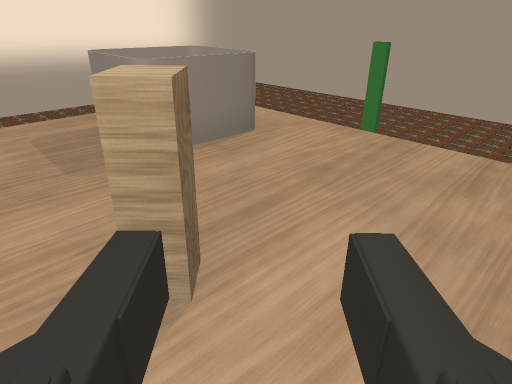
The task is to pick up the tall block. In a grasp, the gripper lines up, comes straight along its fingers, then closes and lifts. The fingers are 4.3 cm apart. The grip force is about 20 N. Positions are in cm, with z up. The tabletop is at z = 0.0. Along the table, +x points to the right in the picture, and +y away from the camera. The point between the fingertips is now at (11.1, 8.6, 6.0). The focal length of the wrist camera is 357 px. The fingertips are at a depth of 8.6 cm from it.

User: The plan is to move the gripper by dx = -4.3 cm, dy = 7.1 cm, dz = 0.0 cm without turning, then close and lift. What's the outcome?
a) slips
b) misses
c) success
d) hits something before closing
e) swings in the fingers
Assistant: c
